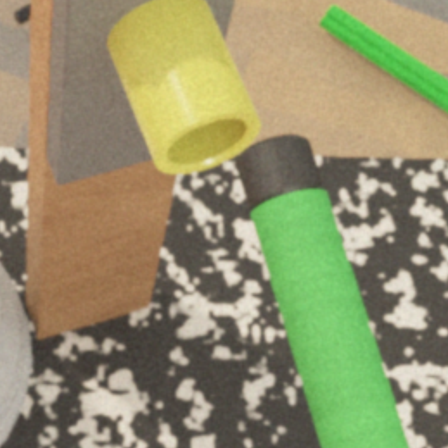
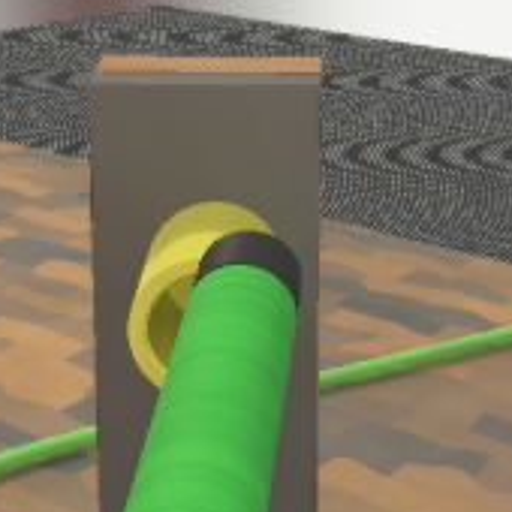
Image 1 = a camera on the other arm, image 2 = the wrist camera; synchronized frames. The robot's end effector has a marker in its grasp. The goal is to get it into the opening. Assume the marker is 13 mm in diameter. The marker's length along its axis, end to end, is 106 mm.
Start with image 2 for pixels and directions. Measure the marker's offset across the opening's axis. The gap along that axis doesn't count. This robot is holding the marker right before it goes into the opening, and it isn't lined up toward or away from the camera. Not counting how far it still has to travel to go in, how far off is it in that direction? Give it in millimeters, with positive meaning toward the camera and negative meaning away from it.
+11.9 mm
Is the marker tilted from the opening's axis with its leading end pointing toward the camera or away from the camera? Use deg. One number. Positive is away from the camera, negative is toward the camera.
-7.9
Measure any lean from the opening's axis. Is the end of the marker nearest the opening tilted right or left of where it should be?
right
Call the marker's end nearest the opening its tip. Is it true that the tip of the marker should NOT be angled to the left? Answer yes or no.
no
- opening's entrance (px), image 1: (207, 144)
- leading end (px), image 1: (270, 147)
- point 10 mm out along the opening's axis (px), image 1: (228, 191)
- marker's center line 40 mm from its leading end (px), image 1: (341, 371)
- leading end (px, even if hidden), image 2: (250, 274)
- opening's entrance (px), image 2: (204, 331)
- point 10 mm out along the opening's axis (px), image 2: (199, 360)
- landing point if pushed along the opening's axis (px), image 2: (253, 250)
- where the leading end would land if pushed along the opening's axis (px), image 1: (250, 102)
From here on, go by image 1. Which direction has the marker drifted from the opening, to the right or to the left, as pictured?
It has drifted to the right.
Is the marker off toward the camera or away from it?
toward
